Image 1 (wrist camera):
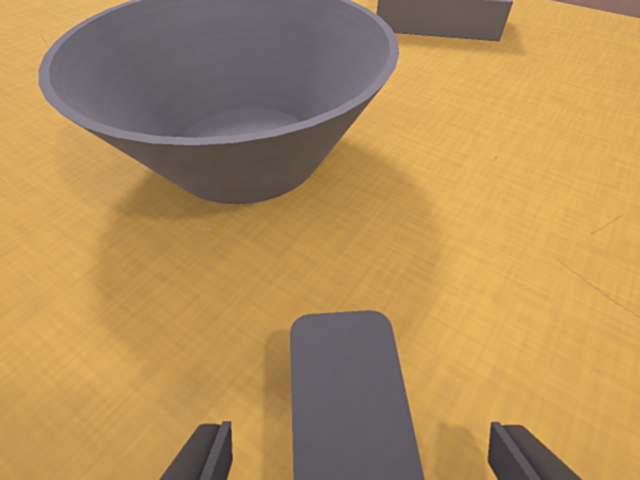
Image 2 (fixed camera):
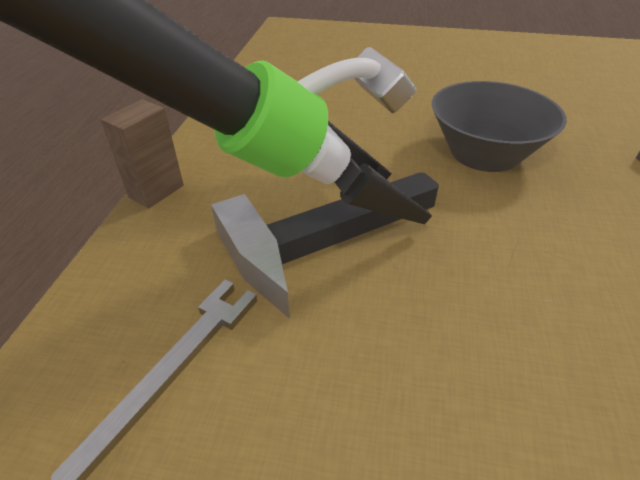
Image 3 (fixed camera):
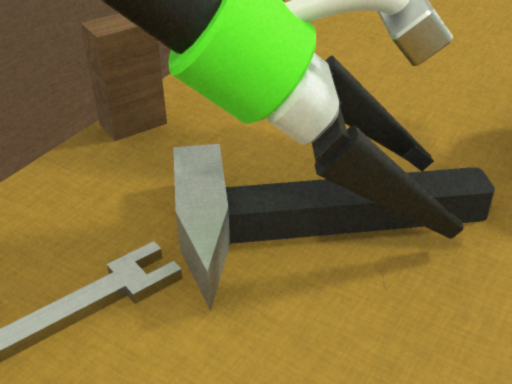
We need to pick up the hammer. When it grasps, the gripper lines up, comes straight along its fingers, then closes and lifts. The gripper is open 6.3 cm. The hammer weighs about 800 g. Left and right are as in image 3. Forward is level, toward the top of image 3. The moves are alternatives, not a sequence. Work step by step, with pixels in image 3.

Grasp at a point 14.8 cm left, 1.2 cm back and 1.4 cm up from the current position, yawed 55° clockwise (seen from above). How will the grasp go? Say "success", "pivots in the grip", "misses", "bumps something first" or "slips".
Open fingertips: [167, 210] and [251, 172]
Their height above the table: 3.0 cm
Way in: clear.
The fingers overlap it by 0.9 cm from their tips.
They meet a corner or a slope.
That's too steep for friction to hold.
Answer: slips

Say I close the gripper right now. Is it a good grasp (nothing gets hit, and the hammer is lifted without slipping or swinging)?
Open fingertips: [428, 166] and [454, 226]
Their height above the table: 1.5 cm
Way in: clear.
The fingers overlap it by 1.9 cm from their tips.
Width at the pads: 2.9 cm
Once gripped, the pads press on it about 5° from head-on.
Weight: about 800 g
Center of mass: [215, 208]
That's more twist than the pads can resist.
Answer: No.
